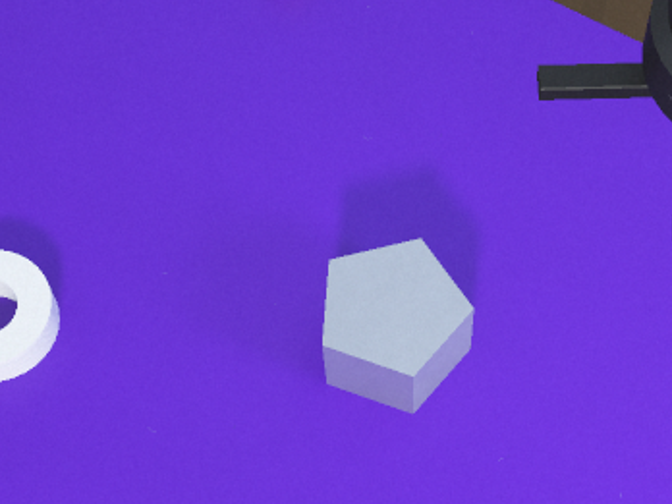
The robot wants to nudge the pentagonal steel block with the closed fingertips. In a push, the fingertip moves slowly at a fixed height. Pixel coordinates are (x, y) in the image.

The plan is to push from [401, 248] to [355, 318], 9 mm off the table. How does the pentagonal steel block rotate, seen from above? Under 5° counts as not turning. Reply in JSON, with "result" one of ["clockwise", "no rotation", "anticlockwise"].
{"result": "anticlockwise"}
